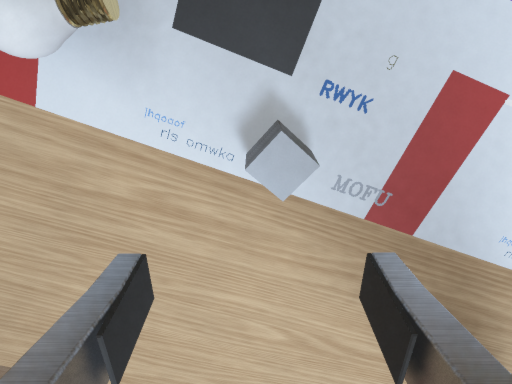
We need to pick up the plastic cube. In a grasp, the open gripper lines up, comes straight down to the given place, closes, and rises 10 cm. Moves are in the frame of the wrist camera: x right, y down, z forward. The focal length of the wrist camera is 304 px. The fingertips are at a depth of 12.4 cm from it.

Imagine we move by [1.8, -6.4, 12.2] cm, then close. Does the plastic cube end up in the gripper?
Yes.

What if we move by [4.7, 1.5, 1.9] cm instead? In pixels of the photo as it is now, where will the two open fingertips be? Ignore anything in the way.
[264, 296] and [448, 296]

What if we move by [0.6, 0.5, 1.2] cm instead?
[173, 279] and [365, 278]

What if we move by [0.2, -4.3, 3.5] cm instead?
[178, 175] and [342, 174]

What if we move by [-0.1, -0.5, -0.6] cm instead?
[143, 267] and [365, 266]

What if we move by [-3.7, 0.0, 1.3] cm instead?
[78, 268] and [269, 267]

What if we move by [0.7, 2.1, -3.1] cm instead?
[137, 373] and [421, 372]

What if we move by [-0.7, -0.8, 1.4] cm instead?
[145, 250] and [336, 250]

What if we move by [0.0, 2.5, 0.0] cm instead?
[150, 338] and [362, 337]
